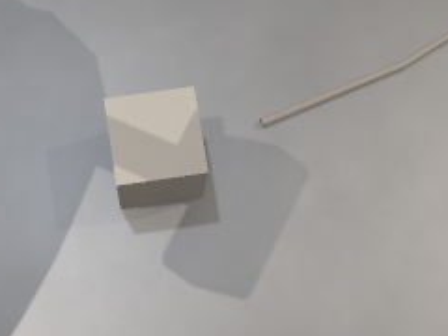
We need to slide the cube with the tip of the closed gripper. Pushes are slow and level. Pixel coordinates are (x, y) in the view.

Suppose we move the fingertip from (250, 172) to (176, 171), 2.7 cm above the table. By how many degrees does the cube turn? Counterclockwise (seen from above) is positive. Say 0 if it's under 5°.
-37
